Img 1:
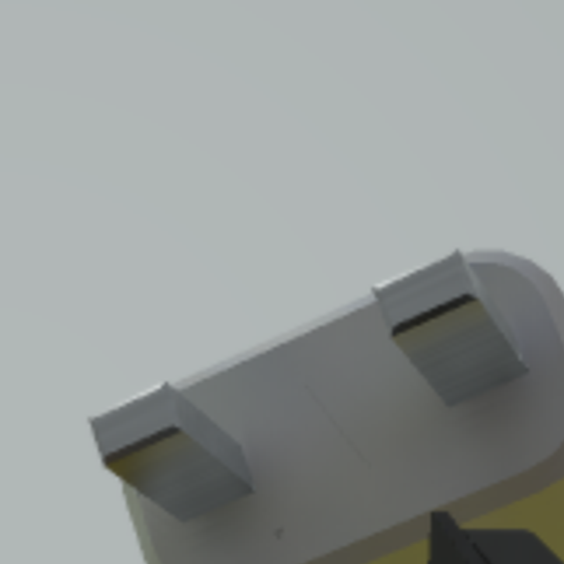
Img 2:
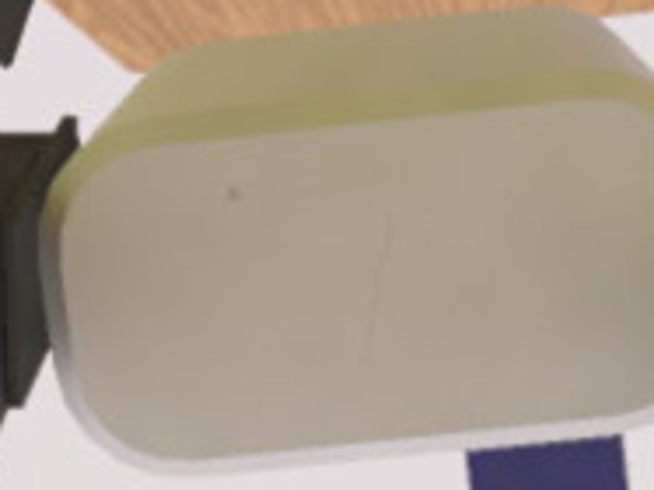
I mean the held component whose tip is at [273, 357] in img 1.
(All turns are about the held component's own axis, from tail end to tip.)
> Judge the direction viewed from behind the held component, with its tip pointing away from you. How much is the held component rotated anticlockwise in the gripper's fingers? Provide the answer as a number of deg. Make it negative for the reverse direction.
7
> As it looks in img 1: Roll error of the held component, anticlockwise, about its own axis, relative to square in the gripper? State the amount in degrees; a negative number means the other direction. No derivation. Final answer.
-7
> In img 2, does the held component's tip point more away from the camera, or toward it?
away
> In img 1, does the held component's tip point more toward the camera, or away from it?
toward
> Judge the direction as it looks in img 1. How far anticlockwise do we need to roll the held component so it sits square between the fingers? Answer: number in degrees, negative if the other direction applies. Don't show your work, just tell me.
7
